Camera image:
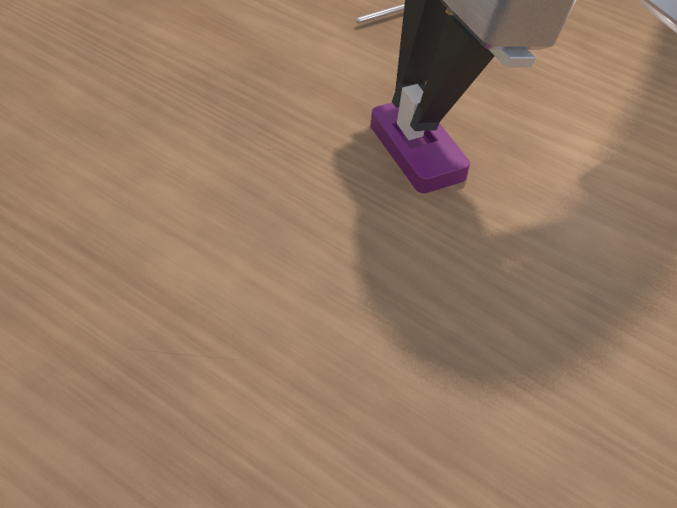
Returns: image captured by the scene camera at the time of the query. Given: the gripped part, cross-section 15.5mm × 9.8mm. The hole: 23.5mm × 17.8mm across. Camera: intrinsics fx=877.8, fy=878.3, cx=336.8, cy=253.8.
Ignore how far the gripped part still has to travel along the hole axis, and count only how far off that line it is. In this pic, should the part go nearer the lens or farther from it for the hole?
Farther
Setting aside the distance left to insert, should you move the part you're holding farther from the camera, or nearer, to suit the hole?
Farther
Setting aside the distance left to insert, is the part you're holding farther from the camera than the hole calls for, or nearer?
Nearer
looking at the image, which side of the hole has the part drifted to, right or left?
left
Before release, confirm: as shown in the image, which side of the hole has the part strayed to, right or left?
Left
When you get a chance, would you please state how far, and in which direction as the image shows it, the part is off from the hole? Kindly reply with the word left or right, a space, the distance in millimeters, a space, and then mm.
left 2.9 mm
